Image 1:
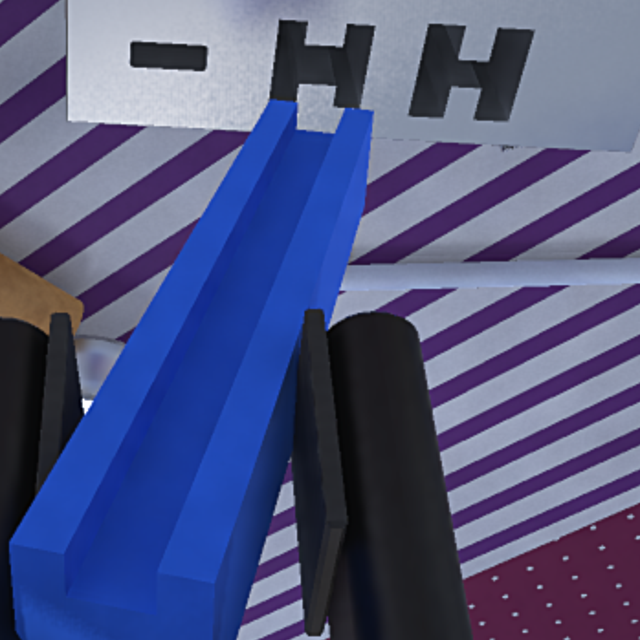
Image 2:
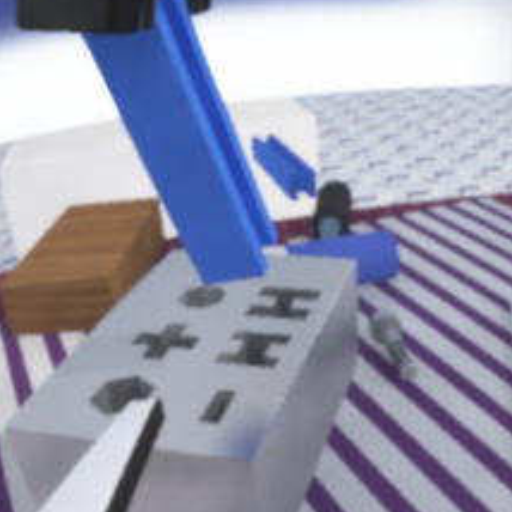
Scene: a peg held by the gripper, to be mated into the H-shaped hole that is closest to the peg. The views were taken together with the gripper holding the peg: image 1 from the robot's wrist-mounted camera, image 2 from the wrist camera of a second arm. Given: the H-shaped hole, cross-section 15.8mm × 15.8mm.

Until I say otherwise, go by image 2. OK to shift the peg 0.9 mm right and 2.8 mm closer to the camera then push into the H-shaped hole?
Not yet. That move goes the wrong way. Tilt the peg's tail end 15° right and 11° farther from the camera, pivoting on its leading end. Twist it 4° clockwise, as seen from its tail end. Shift the peg 0.9 mm right and 2.8 mm farther from the camera. Then push it straight in.

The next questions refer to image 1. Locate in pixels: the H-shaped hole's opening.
[320, 65]

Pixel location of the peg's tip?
[317, 153]

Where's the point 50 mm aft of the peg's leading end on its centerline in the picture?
[246, 321]

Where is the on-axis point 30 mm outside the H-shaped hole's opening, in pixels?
[340, 168]

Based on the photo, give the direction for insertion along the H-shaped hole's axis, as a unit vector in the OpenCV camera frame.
[-0.02, -0.64, 0.77]

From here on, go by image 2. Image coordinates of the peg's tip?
[241, 259]

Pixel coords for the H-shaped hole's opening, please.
[254, 348]

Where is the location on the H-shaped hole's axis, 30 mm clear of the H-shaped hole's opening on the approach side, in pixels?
[243, 239]

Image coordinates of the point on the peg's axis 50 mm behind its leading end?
[157, 71]

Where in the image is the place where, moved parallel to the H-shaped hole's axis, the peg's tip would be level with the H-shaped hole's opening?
[251, 354]

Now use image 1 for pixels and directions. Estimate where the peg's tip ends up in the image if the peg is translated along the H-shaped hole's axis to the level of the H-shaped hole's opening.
[303, 65]
